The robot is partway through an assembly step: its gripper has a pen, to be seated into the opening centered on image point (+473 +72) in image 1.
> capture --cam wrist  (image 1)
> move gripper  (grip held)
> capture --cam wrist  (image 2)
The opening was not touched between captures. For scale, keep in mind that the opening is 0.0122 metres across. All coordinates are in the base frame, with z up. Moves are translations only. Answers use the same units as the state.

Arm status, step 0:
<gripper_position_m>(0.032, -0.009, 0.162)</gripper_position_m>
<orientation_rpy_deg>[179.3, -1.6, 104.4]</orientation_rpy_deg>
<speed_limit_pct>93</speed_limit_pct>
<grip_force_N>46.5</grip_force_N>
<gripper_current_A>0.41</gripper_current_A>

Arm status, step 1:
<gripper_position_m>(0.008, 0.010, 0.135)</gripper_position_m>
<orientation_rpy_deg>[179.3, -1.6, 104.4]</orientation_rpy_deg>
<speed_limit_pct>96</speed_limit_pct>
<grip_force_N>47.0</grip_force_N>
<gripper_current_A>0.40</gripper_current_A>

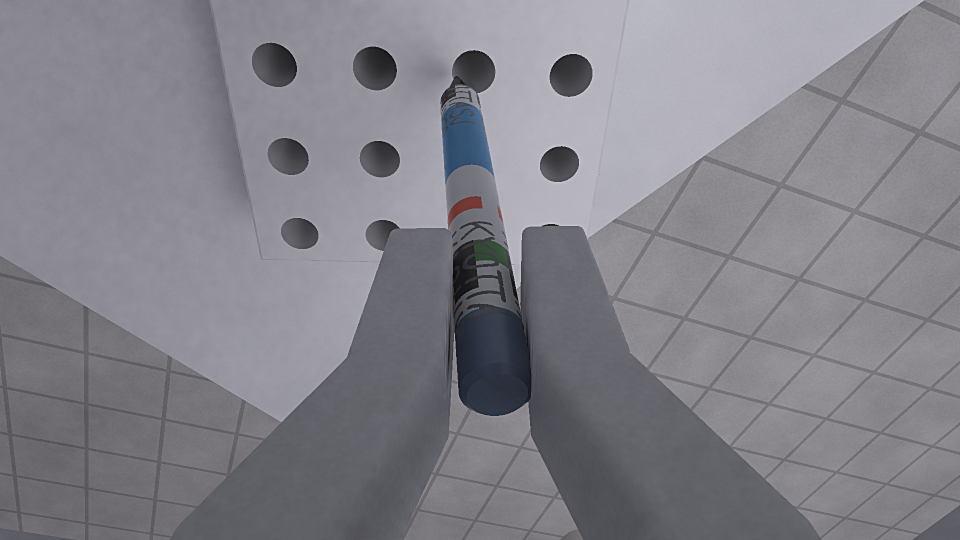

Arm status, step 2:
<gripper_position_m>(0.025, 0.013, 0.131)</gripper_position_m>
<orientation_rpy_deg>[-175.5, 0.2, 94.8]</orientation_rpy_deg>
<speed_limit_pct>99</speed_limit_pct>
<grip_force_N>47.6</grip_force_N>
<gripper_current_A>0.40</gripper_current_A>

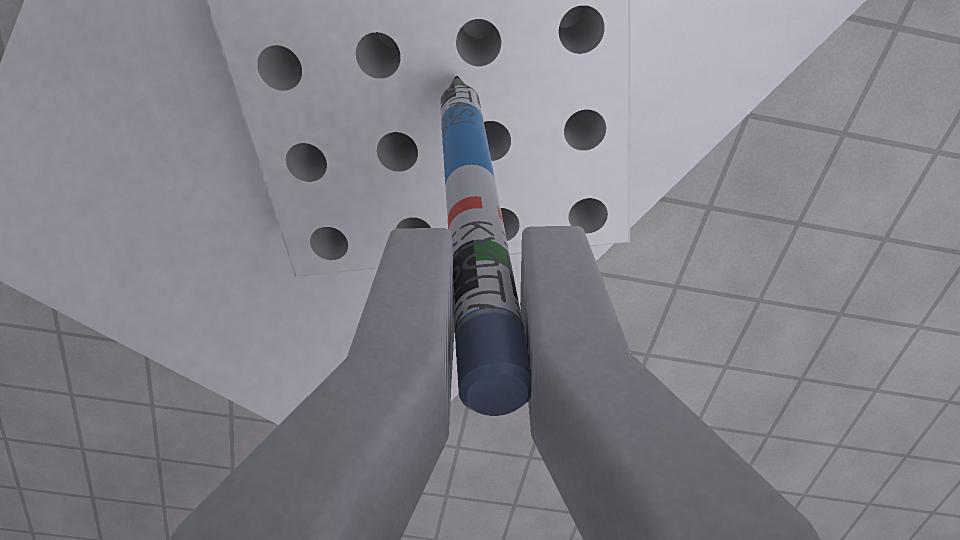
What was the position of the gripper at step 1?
(0.008, 0.010, 0.135)
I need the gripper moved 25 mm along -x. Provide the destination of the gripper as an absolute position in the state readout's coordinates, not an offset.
(0.000, 0.013, 0.131)
